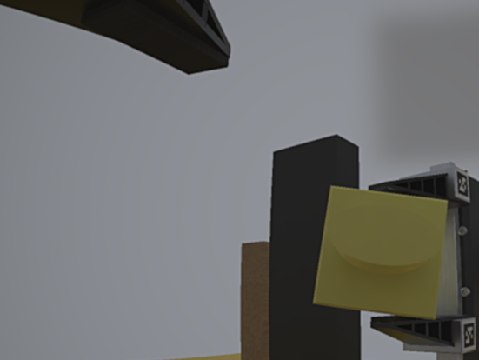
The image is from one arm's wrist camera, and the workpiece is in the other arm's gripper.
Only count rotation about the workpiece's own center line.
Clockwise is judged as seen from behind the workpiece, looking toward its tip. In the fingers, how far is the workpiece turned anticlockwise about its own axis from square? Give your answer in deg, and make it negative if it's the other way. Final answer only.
8
